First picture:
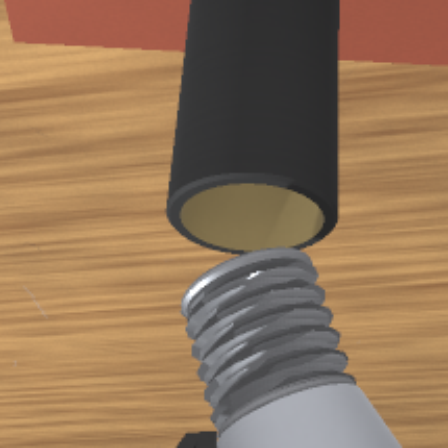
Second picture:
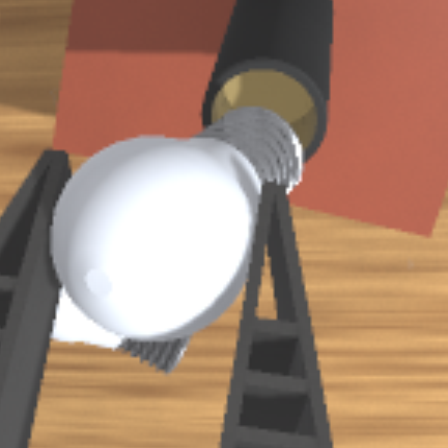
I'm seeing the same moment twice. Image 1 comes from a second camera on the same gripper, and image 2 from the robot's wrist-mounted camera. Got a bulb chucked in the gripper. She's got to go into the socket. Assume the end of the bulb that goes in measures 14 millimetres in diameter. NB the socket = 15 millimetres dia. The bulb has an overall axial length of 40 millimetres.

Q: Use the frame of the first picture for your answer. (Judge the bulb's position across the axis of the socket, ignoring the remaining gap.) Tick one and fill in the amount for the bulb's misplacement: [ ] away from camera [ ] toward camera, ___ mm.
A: Toward camera, 1.6 mm

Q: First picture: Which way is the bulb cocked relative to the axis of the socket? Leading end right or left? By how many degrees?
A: left, 20.1°

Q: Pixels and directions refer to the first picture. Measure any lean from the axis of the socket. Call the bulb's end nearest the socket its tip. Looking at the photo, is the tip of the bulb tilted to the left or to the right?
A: To the left.
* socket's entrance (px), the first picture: (252, 219)
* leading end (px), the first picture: (246, 281)
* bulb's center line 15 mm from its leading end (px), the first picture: (293, 430)
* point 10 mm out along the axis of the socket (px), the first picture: (246, 311)
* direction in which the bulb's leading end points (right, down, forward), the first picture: [-0.34, -0.73, 0.59]
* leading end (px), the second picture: (258, 152)
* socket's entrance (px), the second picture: (264, 119)
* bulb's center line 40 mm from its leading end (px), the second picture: (101, 281)
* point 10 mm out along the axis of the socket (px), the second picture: (258, 150)
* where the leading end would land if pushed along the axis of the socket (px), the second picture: (263, 129)
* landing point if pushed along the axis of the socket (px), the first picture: (250, 211)
